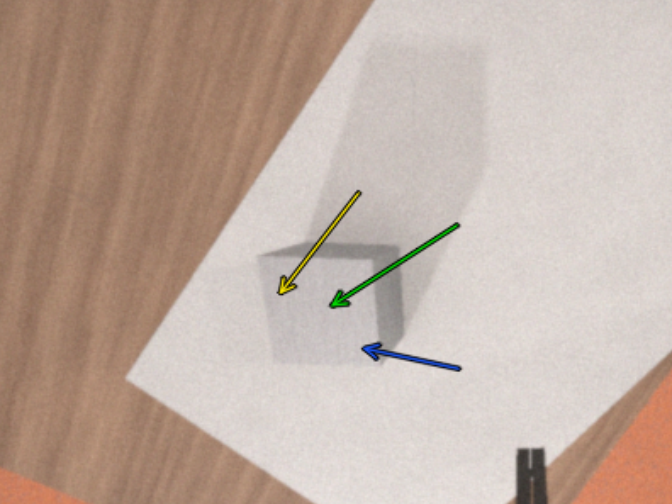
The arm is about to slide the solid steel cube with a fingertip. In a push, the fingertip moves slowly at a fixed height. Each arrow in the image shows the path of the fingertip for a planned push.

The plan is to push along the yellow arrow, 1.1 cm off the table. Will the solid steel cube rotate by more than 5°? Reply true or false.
true
